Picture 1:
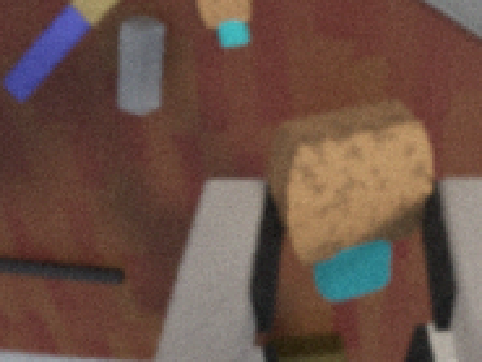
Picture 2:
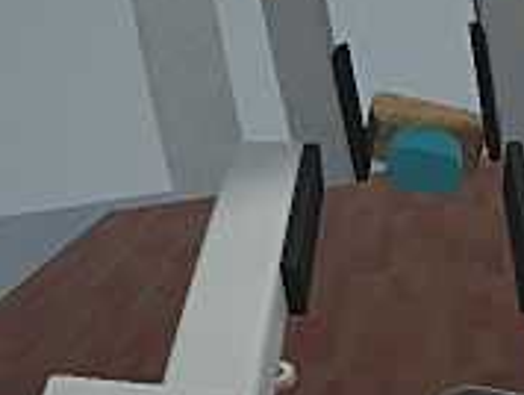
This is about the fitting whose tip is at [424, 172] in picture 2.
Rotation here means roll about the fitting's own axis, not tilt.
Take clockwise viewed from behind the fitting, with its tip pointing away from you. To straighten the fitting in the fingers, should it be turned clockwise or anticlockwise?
Clockwise
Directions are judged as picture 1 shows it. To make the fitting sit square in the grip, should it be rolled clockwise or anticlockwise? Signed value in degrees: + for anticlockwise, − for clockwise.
-22
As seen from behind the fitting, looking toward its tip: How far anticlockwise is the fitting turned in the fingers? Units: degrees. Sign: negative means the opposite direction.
22
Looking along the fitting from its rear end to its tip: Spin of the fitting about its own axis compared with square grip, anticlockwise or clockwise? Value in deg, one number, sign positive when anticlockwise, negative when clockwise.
22
